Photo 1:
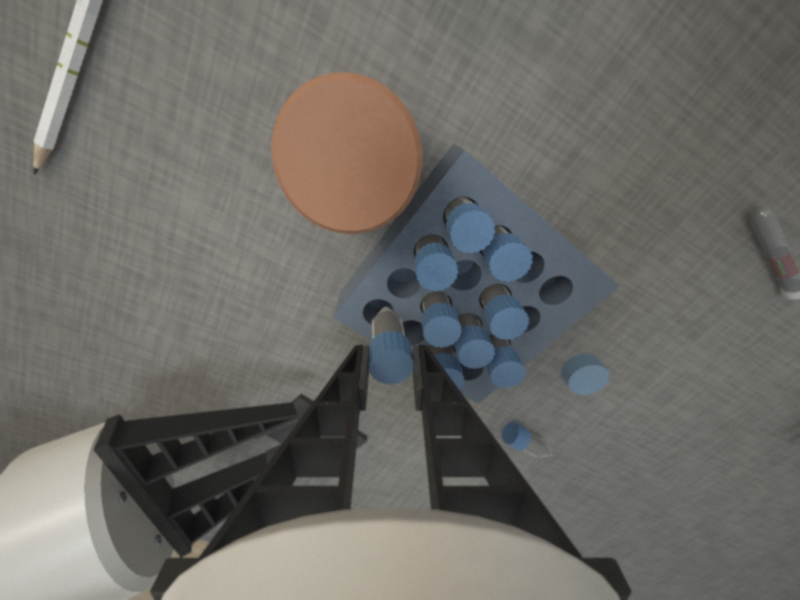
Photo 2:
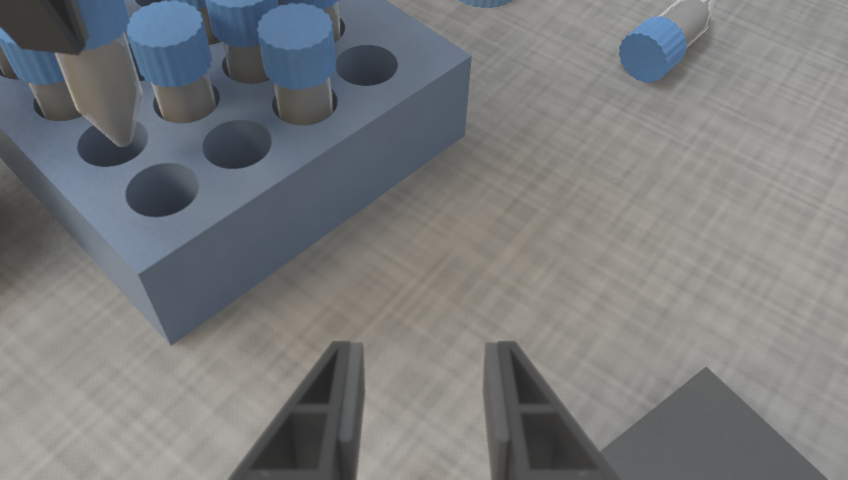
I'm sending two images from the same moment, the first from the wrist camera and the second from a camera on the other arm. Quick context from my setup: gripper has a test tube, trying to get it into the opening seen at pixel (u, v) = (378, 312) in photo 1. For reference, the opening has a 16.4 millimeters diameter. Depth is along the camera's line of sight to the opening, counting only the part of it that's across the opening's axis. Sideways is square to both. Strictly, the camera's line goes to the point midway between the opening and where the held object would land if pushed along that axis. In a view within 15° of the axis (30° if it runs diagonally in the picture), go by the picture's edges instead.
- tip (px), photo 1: (385, 310)
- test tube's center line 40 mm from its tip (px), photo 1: (391, 365)
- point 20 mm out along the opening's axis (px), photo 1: (377, 335)
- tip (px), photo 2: (124, 141)
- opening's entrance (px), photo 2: (162, 189)
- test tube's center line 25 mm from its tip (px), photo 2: (91, 46)
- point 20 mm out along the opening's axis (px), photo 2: (139, 125)
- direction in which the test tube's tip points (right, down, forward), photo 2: [-0.03, 0.66, 0.75]
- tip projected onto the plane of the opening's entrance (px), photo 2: (136, 172)
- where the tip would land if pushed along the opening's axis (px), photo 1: (386, 299)
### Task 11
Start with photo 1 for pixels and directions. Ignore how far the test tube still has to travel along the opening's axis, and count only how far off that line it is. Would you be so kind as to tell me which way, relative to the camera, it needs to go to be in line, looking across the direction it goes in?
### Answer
Away from the camera
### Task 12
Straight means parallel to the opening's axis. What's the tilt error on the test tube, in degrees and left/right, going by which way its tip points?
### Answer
3.5° left
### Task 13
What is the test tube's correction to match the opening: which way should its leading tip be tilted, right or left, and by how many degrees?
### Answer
Right, 3.5 degrees
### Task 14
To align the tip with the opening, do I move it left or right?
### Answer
left
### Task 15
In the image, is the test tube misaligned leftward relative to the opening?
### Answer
No
